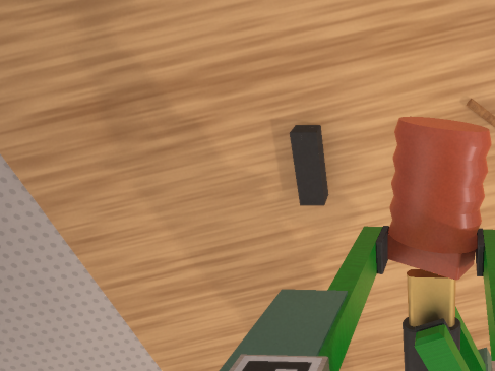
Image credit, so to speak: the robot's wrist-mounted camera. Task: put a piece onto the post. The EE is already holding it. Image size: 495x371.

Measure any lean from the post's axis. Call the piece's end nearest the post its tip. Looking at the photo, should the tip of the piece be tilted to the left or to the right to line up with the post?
To the right.

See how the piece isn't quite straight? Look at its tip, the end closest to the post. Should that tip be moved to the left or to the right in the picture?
Right

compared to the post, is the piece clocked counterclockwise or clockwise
clockwise

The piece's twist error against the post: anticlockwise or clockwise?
The twist error is clockwise.

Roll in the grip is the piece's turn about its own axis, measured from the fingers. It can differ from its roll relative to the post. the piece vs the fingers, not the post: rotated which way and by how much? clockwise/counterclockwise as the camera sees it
clockwise, 23°

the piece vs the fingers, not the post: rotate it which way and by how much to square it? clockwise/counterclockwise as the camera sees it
counterclockwise, 23°

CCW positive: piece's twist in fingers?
-23°

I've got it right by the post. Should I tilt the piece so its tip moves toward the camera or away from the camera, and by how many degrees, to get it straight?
Tip away from the camera, 9°

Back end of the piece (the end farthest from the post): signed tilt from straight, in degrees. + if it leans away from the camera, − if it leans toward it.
9°

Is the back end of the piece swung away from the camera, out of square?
Yes

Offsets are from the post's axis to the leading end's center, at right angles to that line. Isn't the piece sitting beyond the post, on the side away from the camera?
Yes

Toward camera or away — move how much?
1.7 mm toward the camera.

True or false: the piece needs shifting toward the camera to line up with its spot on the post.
True
